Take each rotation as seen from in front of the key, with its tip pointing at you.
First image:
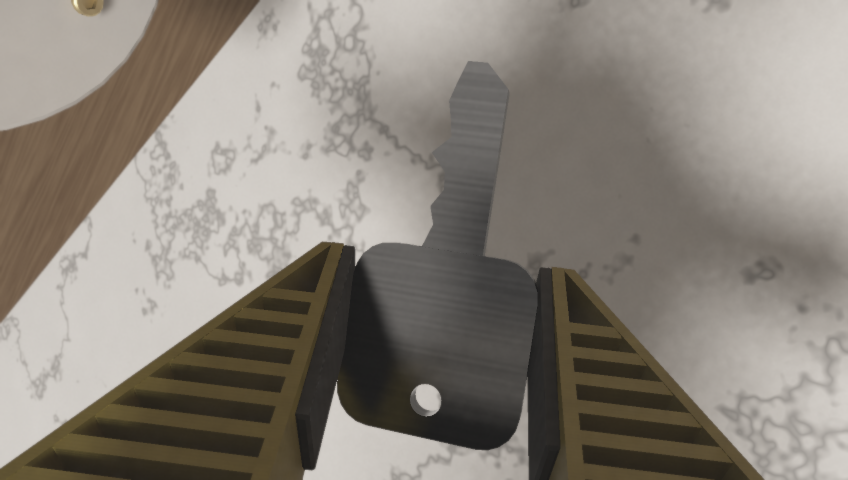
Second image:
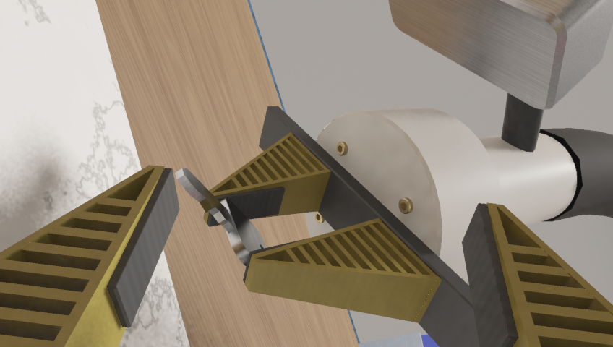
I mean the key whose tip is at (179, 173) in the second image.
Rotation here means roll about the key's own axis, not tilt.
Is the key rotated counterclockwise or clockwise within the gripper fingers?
clockwise
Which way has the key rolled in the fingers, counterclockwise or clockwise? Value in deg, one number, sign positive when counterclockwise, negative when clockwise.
-9.9
